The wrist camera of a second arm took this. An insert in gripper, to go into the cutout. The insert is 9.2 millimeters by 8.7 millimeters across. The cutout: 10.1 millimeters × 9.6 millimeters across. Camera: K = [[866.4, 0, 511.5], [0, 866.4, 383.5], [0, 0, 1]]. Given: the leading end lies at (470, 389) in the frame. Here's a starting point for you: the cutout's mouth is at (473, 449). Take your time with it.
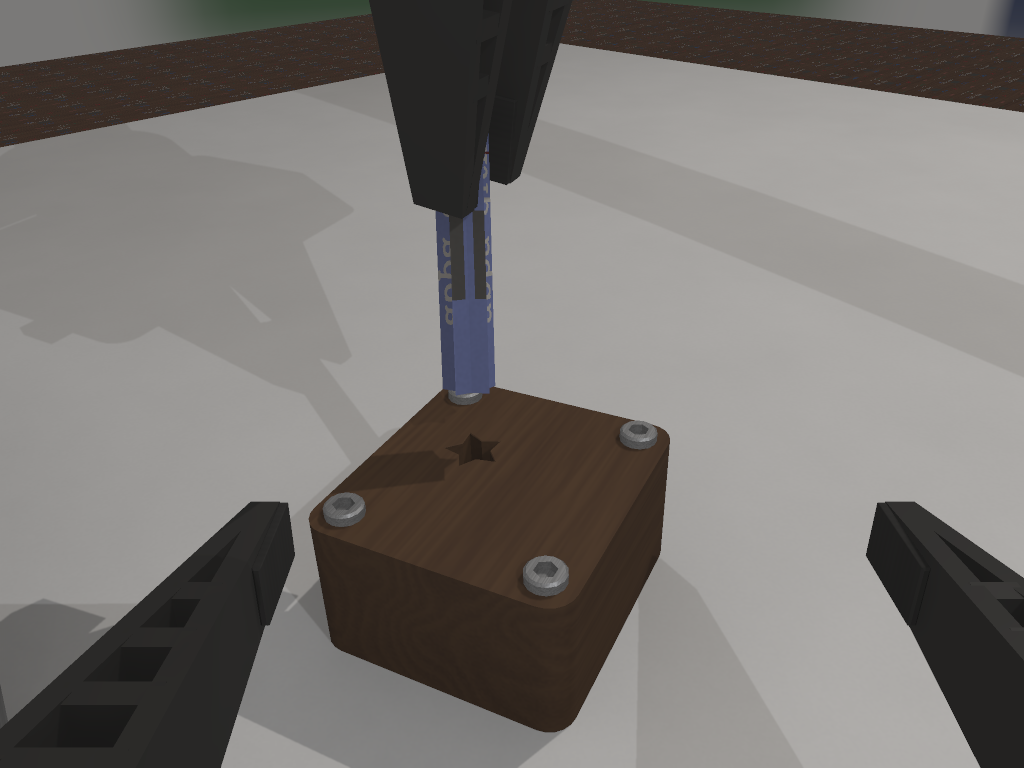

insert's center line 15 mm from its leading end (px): (467, 302)
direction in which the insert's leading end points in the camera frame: [0.02, 0.97, 0.22]
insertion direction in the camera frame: [0.02, 0.86, 0.51]
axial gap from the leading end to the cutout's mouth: 12.6 mm
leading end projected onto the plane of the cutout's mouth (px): (473, 449)

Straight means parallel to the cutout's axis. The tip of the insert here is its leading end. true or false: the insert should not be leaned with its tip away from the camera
false

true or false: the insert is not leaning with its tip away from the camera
true

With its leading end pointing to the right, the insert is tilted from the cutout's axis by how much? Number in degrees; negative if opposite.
-1

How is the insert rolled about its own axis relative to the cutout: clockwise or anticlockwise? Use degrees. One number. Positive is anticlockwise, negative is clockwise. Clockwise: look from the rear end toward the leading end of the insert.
0

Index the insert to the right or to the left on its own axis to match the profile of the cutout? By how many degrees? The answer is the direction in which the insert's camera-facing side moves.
0°
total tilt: 18°
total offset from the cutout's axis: 0.1 mm
